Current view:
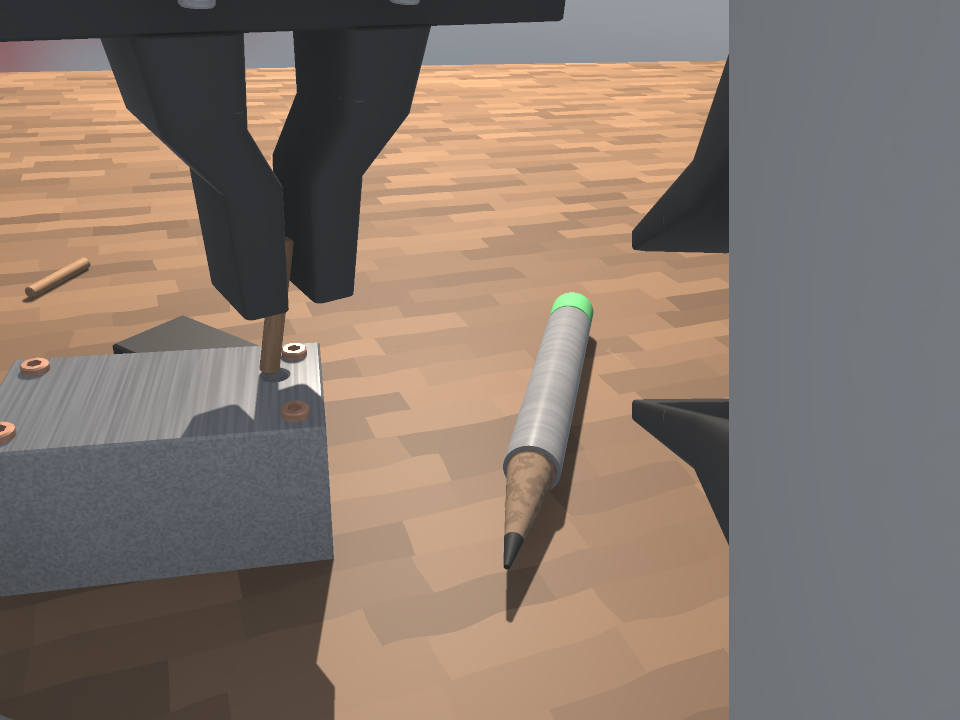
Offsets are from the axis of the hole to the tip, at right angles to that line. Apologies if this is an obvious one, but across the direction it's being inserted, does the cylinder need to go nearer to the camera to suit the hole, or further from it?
nearer
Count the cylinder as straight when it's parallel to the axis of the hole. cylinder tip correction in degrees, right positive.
10
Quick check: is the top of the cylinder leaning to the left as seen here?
No.
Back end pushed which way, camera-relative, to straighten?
Toward the camera.
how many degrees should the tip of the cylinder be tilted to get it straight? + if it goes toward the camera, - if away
-4°
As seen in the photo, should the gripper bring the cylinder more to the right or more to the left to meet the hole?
It should bring it more to the right.
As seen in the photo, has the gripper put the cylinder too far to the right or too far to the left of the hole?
It has put it too far to the left.
